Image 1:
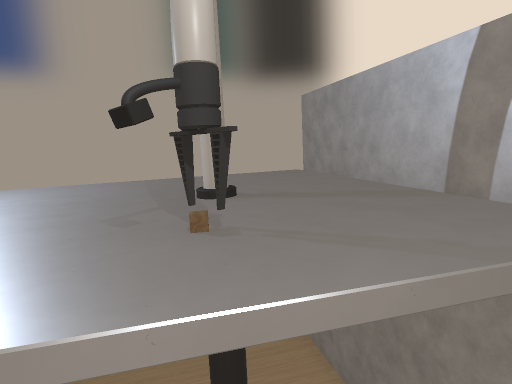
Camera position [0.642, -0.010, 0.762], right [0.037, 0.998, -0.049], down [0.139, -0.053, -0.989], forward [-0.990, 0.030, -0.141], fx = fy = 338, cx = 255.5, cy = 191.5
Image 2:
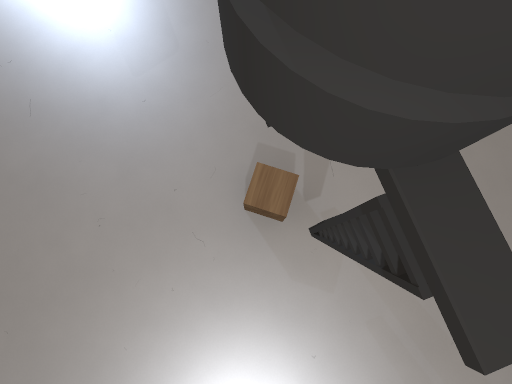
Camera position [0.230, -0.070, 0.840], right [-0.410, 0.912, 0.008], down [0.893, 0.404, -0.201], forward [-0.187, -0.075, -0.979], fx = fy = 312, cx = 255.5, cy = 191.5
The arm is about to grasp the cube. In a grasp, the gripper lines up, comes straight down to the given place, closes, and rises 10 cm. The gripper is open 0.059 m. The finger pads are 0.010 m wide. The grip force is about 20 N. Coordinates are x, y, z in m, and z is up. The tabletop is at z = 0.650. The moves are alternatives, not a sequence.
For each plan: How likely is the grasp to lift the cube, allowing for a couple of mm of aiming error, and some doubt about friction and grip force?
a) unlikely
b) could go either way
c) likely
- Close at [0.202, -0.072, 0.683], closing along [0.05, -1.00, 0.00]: a
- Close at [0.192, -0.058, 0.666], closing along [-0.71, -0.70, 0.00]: a
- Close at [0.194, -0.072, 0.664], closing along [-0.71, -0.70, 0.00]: c
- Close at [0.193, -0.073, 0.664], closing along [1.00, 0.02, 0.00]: c
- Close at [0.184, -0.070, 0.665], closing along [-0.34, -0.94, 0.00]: b
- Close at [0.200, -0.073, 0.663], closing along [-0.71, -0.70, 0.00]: c
